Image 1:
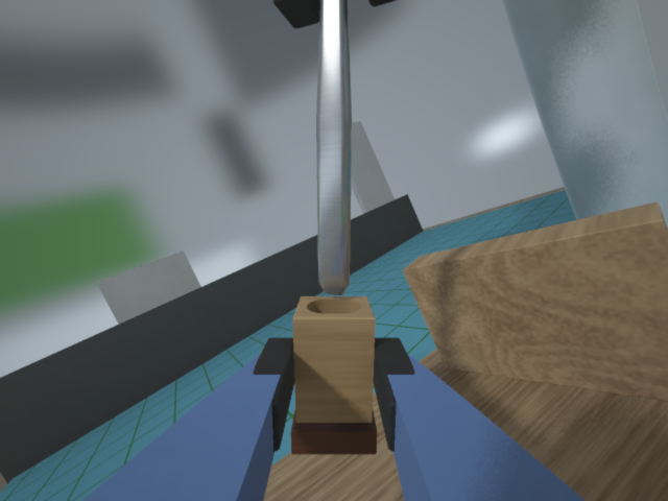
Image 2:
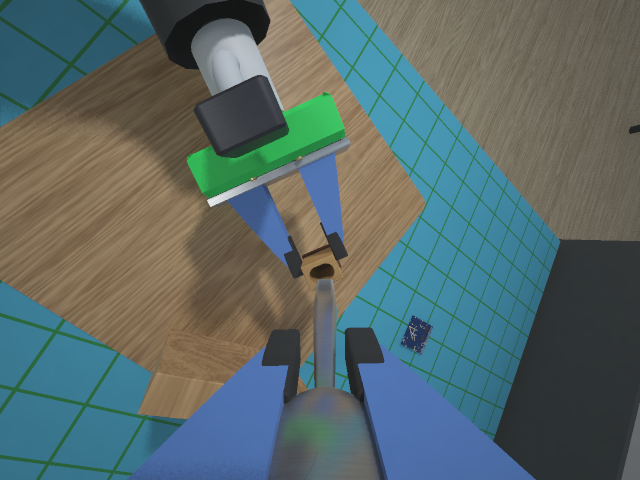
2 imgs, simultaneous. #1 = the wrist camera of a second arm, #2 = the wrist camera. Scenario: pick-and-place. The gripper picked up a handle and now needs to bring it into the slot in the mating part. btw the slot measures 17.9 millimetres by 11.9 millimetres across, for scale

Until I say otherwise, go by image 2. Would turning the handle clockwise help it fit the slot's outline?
No.
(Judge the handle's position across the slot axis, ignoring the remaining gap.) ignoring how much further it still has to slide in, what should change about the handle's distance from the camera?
make it closer
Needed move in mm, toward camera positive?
5.1 mm
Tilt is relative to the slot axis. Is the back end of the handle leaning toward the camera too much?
Yes
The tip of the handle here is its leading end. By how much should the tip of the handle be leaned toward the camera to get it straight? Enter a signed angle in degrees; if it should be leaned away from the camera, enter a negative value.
2°
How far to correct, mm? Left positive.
2.0 mm
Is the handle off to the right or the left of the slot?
It's off to the right.
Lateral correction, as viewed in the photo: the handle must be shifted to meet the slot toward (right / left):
Left
